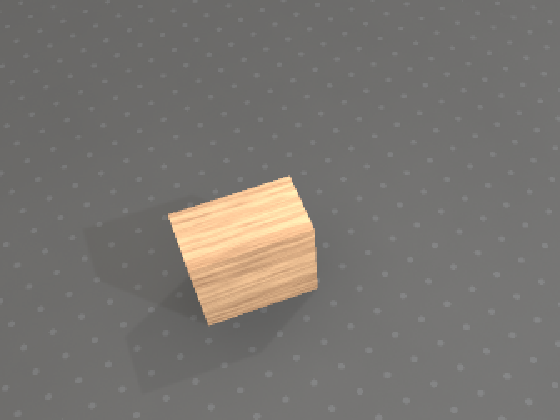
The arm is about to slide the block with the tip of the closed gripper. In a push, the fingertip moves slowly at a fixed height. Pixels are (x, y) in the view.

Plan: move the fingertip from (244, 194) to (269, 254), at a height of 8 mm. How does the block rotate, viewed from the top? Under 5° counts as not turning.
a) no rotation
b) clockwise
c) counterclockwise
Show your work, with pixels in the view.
In the view, it goes mostly down.
The center of mass is at (247, 253). Projected to the push's height, it's at (251, 270).
The push's line passes right of the center of mass.
Pushing down, right of the center of mass, turns it clockwise.
Answer: b
